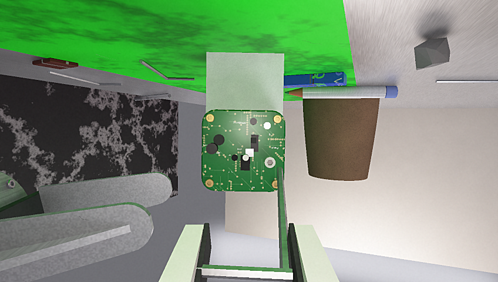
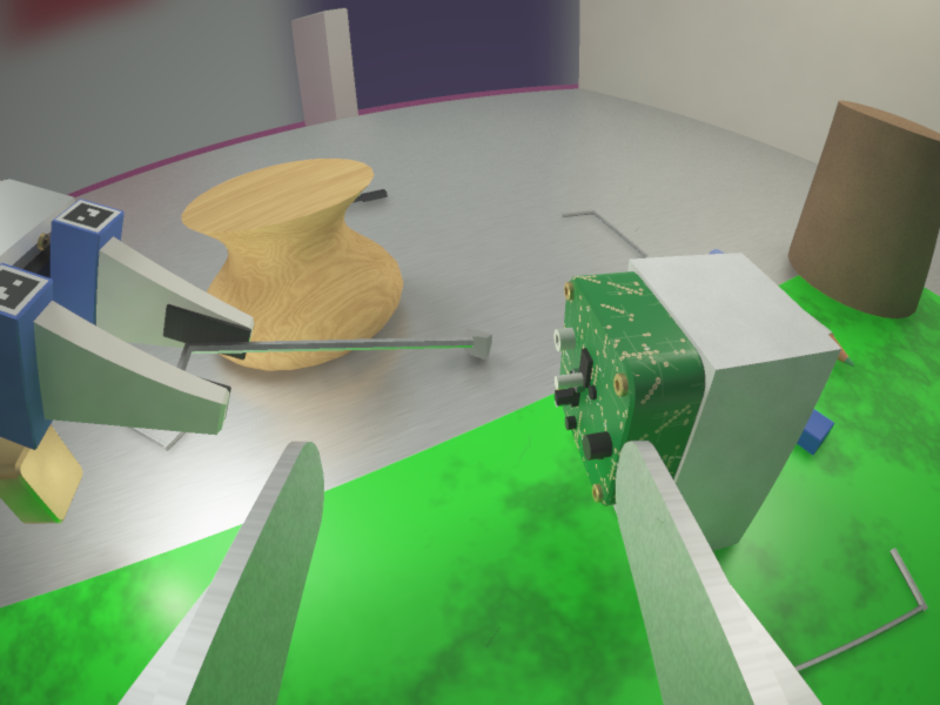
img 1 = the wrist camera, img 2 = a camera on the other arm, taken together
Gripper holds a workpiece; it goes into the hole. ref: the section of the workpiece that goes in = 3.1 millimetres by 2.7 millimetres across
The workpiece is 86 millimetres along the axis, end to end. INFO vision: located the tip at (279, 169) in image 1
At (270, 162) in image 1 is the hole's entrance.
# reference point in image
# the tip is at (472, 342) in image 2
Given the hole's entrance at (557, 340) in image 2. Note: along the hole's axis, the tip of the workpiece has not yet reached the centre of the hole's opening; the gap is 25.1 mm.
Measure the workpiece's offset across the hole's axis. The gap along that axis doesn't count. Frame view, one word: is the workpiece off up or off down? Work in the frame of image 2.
up
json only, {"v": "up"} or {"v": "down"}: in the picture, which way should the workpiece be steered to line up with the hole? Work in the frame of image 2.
{"v": "down"}
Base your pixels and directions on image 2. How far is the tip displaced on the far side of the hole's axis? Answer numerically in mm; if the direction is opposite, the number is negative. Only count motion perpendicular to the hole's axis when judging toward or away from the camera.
2.6
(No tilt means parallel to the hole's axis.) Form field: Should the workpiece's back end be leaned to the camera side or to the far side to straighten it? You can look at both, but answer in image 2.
The back end should be leaned 9.9° to the far side.
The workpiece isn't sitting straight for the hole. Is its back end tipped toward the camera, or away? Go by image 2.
Toward
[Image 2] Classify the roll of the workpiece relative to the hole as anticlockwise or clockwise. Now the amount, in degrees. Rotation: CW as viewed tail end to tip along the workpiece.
Hard to tell from this view: somewhere between 29.0 deg clockwise and 17.0 deg anticlockwise. A closer look or another angle would help.
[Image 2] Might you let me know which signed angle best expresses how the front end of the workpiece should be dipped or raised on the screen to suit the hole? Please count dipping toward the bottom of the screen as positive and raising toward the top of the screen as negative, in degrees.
-5.2°
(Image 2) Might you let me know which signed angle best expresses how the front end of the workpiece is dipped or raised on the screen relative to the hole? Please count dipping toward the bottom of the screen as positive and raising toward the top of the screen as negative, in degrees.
+5.2°
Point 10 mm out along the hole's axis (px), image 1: (271, 164)
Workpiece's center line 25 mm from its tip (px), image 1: (280, 186)
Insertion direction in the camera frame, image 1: [0.00, -0.05, 1.00]
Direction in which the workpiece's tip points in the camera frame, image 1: [0.08, -0.22, 0.97]
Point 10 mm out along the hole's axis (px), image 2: (524, 343)
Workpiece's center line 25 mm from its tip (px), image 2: (388, 344)
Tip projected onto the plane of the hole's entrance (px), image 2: (554, 333)
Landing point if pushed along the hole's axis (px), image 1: (275, 163)
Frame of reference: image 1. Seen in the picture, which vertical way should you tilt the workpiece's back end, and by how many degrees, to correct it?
Up, 10.0°
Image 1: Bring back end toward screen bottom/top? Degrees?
Toward screen top, 10.0°
